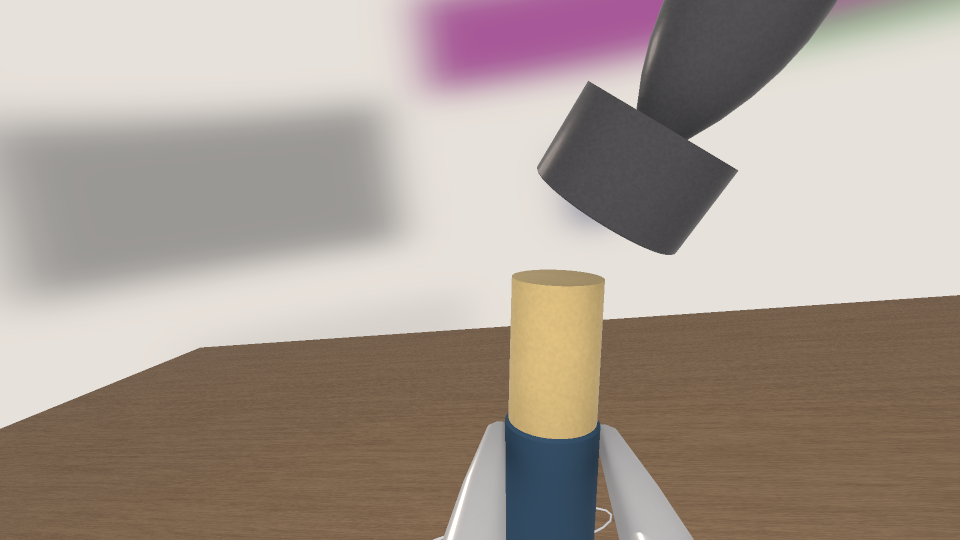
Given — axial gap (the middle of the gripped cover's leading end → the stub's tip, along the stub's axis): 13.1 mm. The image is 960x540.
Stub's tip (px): (557, 277)
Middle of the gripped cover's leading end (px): (605, 208)
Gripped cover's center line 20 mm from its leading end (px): (678, 99)
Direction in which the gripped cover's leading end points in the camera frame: [-0.47, 0.79, 0.38]
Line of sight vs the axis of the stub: 80°
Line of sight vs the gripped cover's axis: 80°
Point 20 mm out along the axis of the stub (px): (562, 167)
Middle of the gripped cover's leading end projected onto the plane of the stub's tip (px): (601, 285)
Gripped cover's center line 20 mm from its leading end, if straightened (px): (611, 84)

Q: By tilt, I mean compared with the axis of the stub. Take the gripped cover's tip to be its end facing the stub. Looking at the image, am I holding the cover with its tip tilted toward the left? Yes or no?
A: Yes

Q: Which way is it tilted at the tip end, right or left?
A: left

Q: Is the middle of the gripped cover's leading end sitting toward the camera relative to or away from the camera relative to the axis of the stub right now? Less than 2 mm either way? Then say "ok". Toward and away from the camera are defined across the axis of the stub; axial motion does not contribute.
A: Toward

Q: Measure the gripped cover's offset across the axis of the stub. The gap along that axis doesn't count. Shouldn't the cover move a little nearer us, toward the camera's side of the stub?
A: No

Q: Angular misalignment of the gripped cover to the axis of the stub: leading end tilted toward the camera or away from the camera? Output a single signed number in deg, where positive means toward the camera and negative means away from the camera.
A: -10

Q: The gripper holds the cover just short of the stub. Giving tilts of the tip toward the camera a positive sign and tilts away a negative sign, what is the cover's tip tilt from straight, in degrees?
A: -10°
